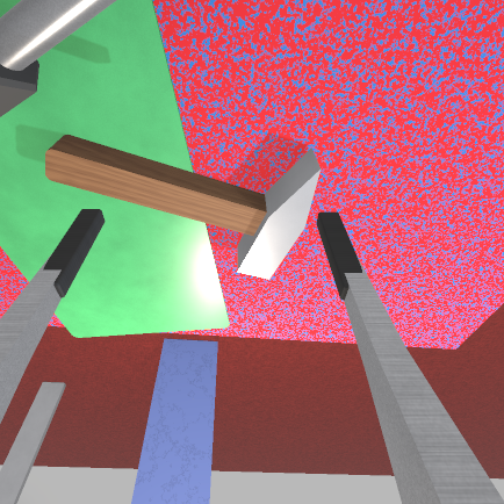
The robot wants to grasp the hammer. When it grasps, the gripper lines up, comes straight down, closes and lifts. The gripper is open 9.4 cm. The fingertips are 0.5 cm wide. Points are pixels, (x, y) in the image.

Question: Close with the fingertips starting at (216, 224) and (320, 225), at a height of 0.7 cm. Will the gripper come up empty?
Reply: No
